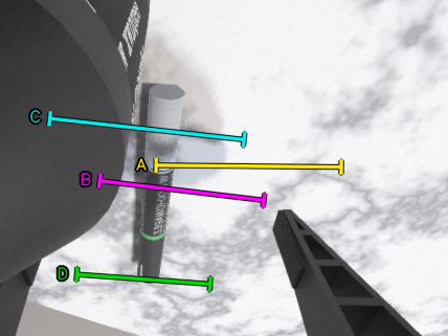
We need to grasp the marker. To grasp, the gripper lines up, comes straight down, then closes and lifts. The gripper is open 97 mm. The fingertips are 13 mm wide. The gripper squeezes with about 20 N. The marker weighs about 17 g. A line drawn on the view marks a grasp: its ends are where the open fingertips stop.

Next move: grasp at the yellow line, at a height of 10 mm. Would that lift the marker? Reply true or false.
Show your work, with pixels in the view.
Open fingertips: (156, 165) and (341, 167)
Way in: a finger hits the marker at (154, 180).
Answer: false
